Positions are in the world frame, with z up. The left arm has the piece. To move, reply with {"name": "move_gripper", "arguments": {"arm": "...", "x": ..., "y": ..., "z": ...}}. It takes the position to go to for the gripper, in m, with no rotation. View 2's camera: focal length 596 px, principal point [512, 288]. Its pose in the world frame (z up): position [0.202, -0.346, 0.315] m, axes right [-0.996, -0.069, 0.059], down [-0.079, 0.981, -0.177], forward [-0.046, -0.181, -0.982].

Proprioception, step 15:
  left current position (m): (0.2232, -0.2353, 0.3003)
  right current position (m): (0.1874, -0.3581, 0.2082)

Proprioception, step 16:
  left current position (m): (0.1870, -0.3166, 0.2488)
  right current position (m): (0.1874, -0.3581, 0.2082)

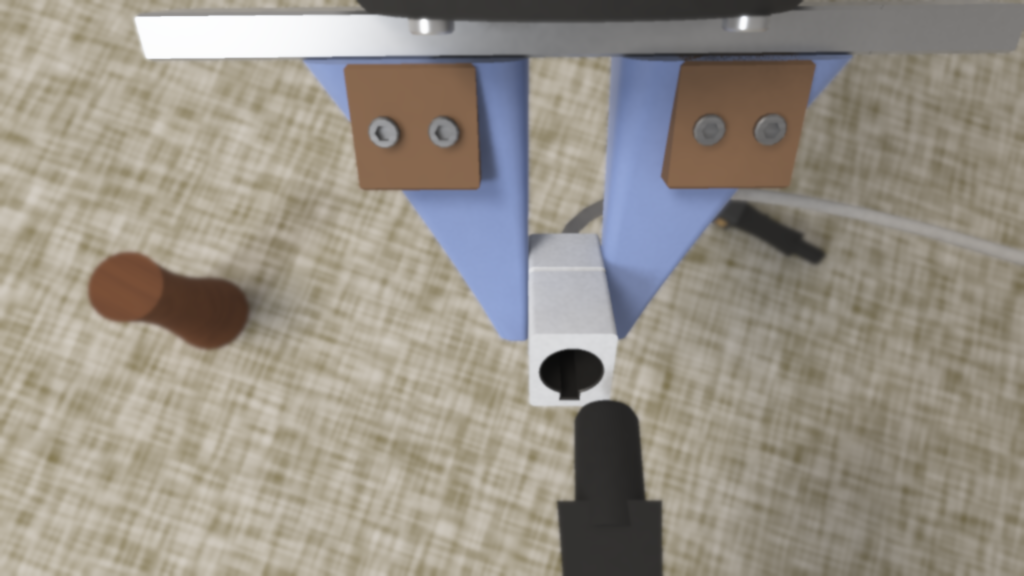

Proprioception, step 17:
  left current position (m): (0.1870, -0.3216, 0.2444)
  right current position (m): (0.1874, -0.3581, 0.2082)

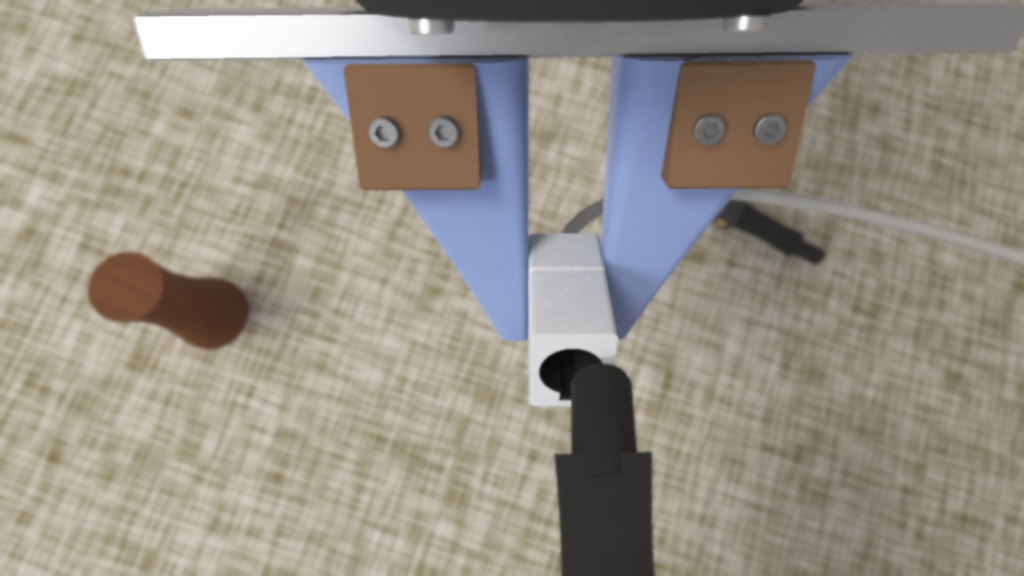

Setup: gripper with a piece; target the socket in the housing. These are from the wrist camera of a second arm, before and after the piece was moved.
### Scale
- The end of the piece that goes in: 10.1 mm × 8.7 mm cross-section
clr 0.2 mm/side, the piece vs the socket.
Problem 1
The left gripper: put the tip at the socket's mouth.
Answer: {"name": "move_gripper", "arguments": {"arm": "left", "x": 0.1913, "y": -0.3222, "z": 0.2436}}
